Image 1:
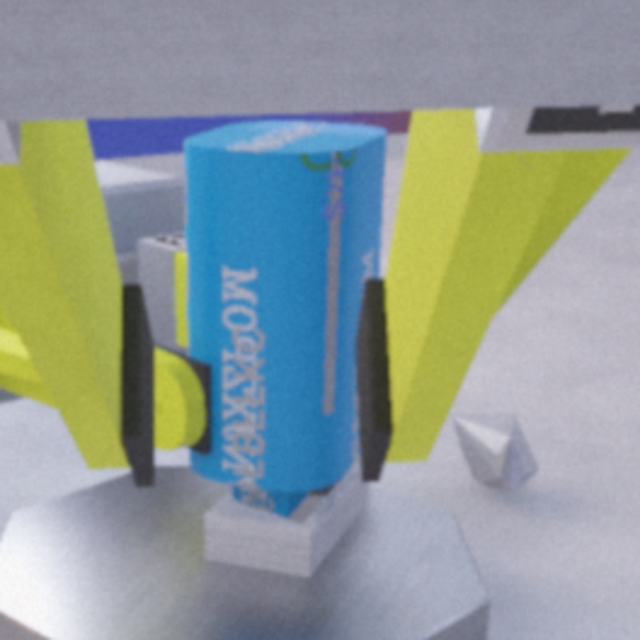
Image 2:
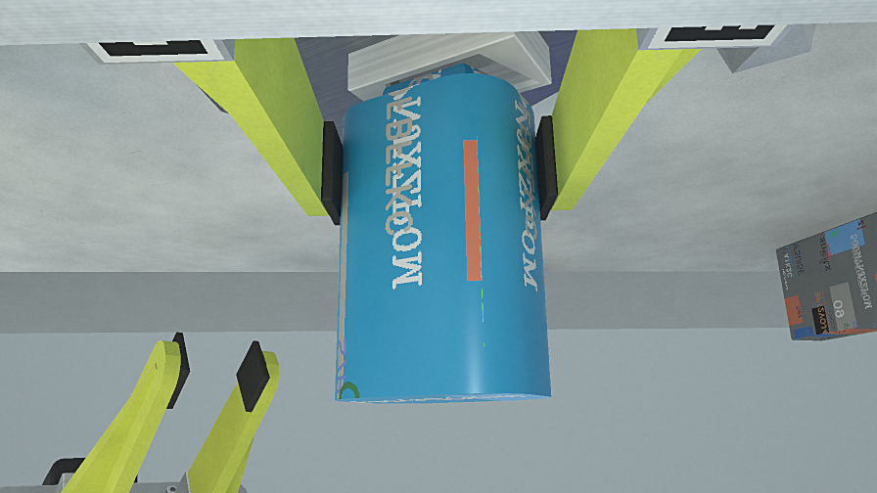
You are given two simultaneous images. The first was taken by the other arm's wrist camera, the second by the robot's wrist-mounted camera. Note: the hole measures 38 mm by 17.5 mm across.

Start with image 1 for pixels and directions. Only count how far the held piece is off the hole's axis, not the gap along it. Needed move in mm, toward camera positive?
-2 mm
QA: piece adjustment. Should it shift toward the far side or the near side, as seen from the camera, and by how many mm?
Far side, 2 mm
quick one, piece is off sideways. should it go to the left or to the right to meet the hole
to the right
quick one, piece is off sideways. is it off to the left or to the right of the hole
to the left
